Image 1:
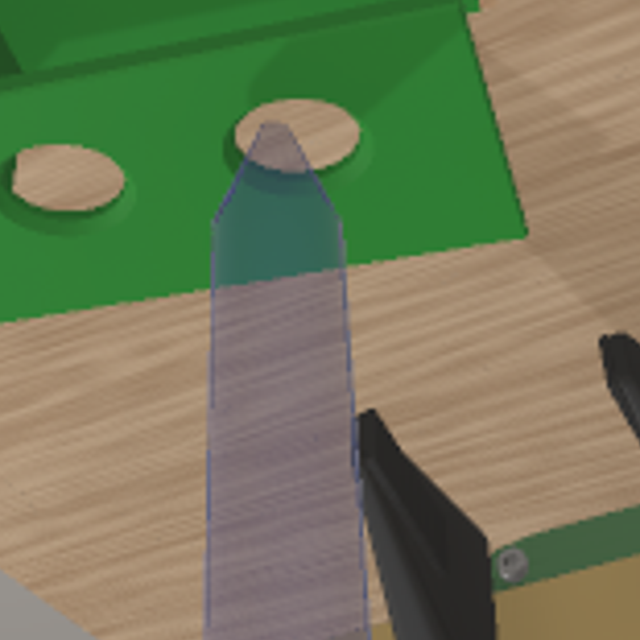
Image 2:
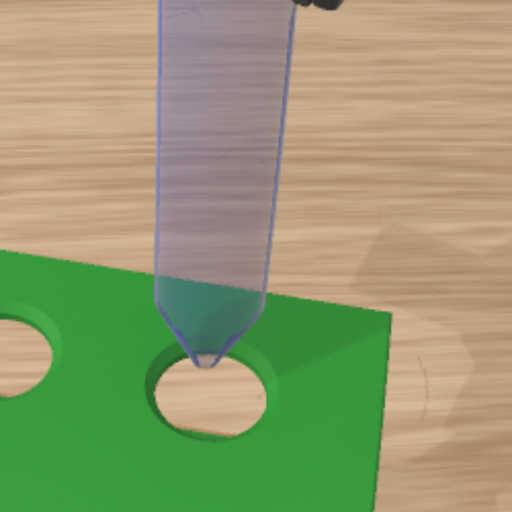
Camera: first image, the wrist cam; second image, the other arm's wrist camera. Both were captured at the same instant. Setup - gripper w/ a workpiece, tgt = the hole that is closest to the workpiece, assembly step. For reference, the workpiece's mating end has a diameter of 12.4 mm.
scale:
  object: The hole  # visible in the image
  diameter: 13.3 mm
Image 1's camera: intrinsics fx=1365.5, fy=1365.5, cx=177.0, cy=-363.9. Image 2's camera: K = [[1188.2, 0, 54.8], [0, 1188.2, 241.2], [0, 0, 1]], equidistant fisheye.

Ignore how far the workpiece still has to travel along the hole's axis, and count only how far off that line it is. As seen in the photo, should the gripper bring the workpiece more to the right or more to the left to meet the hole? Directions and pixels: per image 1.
It should bring it more to the right.
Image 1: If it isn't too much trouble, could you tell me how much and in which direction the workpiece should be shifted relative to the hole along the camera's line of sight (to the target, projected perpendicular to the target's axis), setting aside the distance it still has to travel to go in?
3.3 mm away from the camera
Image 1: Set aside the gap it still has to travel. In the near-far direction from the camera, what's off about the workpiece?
It's too near the camera.
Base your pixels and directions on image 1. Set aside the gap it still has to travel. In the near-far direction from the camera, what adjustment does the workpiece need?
Move it farther from the camera.
